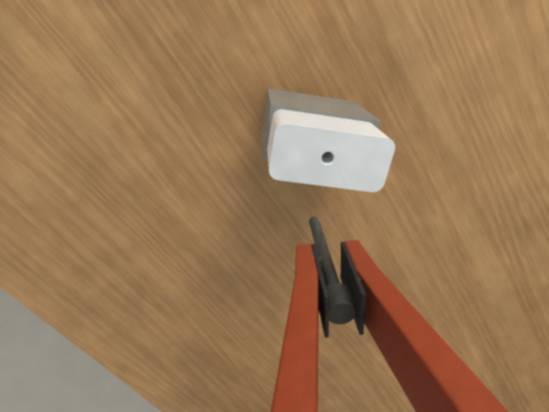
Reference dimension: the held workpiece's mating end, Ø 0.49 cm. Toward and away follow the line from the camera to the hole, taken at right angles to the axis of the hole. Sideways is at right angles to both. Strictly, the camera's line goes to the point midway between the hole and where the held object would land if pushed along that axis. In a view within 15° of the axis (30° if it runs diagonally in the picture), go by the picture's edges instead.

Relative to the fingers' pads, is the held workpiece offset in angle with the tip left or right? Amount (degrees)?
0°
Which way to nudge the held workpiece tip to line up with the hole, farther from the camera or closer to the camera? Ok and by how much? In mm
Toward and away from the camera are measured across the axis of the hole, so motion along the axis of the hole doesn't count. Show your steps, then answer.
Tip at x=314, y=221, hole at x=327, y=158
Gap along the axis ≈ 6.6 mm
Pushed straight in, it lands at x=312, y=214
Its miss has a component of 46.6 px farther from the camera
Scale that way ≈ 1.97 px/mm
Offset = 46.6 / 1.97 = 23.7 mm
=> 23.7 mm closer
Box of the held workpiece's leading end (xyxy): [308, 216, 319, 225]
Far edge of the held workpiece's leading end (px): x=315, y=225
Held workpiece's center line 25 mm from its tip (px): x=322, y=250
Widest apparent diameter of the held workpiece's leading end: 11 px
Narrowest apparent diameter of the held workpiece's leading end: 9 px
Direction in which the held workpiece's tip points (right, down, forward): [-0.04, -0.44, 0.90]
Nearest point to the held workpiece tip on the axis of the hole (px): x=330, y=163
